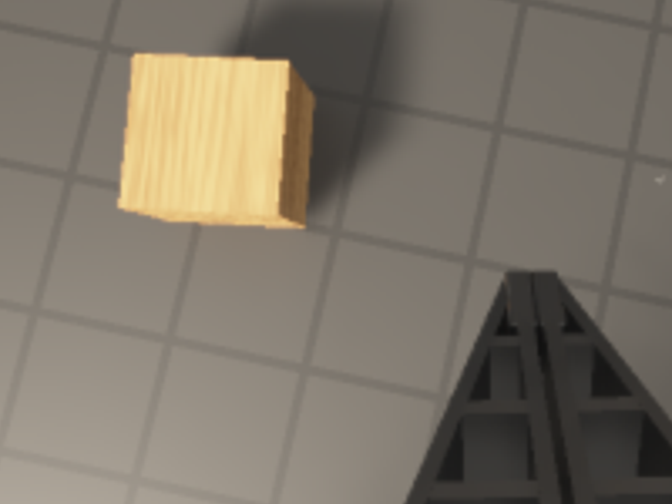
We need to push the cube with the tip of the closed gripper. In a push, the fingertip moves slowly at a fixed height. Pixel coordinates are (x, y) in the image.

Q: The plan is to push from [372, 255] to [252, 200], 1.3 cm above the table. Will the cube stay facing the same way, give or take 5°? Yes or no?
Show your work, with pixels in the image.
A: In the image, it goes mostly left.
The center of mass is at [225, 146]. Projected to the push's height, it's at [233, 152].
The push's line passes below the center of mass.
Pushing left, below the center of mass, turns it clockwise.
Answer: No
